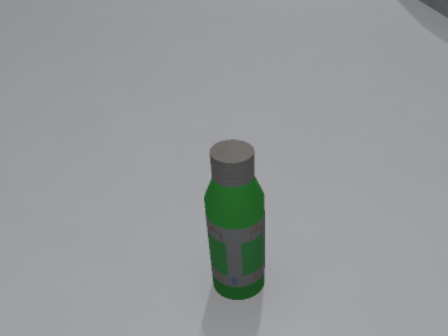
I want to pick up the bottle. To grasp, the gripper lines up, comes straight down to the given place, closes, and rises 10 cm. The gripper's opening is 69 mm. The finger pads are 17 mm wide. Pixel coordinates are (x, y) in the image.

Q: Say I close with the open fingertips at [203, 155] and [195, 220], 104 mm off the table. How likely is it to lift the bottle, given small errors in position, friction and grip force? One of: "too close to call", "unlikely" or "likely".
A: unlikely
